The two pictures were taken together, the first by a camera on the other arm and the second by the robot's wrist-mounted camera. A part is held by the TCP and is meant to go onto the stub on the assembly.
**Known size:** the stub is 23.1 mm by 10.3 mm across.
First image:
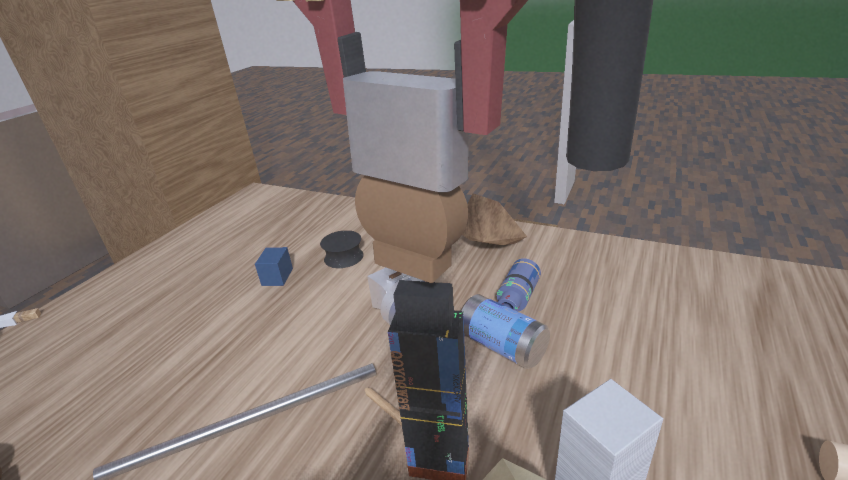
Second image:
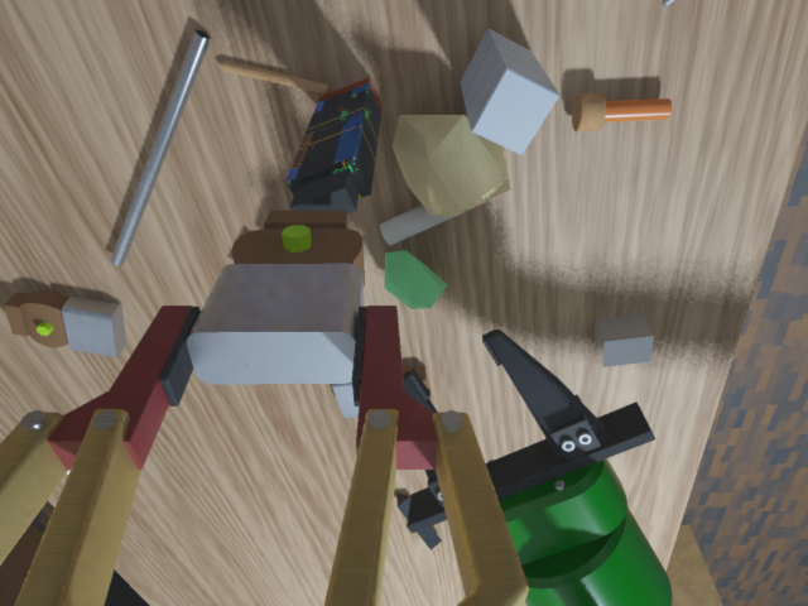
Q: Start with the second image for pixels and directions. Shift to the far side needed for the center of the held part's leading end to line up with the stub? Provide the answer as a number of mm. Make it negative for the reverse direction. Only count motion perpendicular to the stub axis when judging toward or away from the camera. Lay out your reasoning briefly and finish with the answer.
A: The second image: leading end at (310, 229), stub at (322, 209)
The first image: leading end at (412, 264), stub at (423, 288)
Let g be the gap along the axis, d the offset away from the second image's camera, and s the offset to the right in the second image
s ≈ -2.4 mm
In the second image it looks 8.1 mm out along the axis: 0.5 g + 0.87 d + 0.01 s = 8.1
In the first image it looks 10.2 mm out along the axis: 0.8 g - 0.35 d - 0.49 s = 10.2
Solving: g = 12.3 mm, d = 2.3 mm
Answer: -2.3
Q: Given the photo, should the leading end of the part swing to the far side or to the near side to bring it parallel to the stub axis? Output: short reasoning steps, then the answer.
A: If it were straight, the part would be seen about 32° from end-on
It's seen about 29° from end-on
Its tail end leans 32 - 29 = 3° to the near side, so its leading end points to the far side
Answer: near side
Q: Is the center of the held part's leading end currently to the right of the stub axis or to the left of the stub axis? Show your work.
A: Leading end at (310, 229), stub at (322, 209)
Gap along the axis ≈ 12.3 mm
Pushed straight on, it lands at (315, 212)
Its miss has a component of 6.5 px left
Scale that way ≈ 2.67 px/mm
Offset = 6.5 / 2.67 = 2.4 mm
Answer: left
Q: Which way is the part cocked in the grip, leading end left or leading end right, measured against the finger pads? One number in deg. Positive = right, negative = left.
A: 0
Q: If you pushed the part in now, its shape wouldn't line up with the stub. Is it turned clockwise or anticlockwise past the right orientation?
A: It's turned clockwise past it.
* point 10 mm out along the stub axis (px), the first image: (421, 269)
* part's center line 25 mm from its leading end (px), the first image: (410, 208)
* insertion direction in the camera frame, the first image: [0.07, 0.85, 0.52]
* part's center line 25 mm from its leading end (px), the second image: (300, 264)
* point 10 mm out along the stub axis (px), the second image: (319, 222)
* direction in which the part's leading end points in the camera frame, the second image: [-0.01, -0.58, 0.82]
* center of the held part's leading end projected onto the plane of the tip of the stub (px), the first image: (415, 288)
